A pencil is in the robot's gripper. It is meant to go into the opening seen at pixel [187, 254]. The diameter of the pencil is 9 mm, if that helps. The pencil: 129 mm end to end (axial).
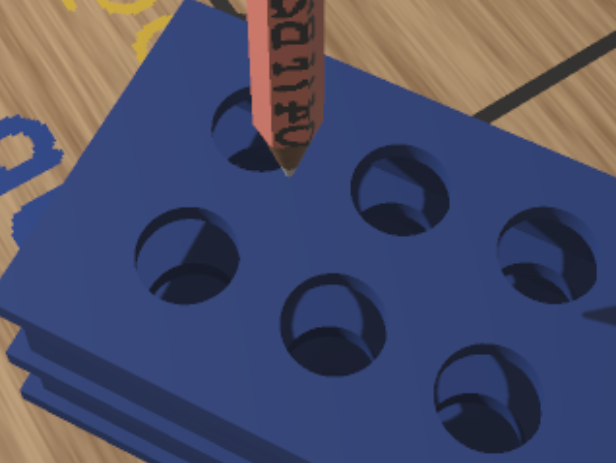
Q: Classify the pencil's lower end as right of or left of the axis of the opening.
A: right

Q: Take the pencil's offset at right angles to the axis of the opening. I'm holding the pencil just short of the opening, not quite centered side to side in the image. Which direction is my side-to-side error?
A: Rightward.

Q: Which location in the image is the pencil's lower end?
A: (289, 174)

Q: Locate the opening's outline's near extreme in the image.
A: (188, 304)

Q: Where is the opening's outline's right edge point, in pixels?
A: (240, 251)

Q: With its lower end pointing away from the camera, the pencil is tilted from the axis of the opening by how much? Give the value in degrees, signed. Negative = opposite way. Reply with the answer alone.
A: -6

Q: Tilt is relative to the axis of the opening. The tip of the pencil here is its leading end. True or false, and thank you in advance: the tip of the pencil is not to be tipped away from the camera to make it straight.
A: False

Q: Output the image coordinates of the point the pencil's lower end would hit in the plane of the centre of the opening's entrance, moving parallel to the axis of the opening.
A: (287, 281)

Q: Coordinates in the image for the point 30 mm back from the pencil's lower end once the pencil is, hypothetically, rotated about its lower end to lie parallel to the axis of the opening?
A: (291, 51)

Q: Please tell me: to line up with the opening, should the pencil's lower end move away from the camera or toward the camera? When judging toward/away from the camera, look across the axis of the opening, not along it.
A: away

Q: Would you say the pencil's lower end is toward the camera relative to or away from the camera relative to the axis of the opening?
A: toward

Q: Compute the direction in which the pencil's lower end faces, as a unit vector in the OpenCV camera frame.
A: [0.00, 0.69, 0.73]

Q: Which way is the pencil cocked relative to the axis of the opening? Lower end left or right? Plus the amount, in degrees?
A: right, 1°

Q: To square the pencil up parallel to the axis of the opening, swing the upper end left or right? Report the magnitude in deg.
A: right, 1°
